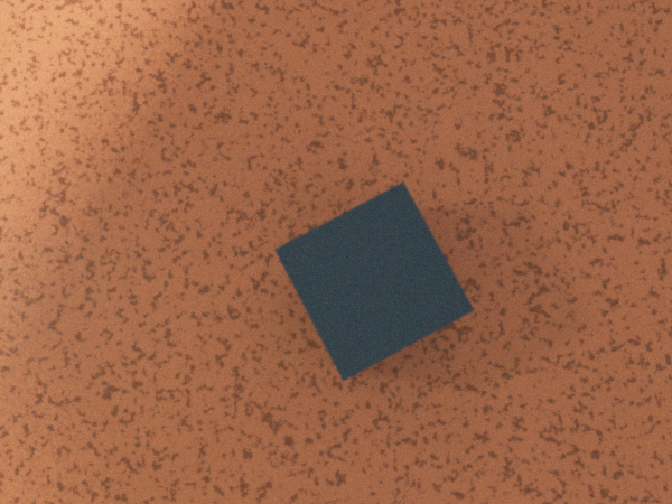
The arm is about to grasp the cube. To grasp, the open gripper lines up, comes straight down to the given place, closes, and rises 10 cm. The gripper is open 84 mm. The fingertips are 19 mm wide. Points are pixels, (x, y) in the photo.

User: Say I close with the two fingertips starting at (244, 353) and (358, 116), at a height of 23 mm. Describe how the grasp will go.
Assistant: It slips out as the fingers close.
